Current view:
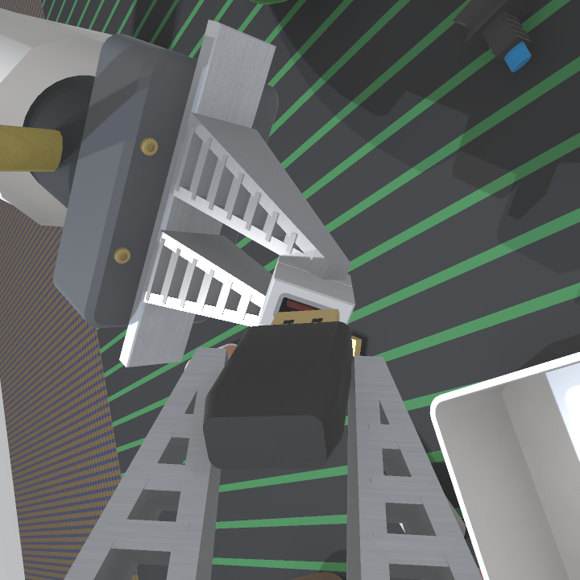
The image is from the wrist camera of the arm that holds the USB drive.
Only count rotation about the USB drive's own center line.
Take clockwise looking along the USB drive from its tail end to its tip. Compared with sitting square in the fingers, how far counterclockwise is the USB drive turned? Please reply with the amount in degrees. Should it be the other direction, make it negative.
10
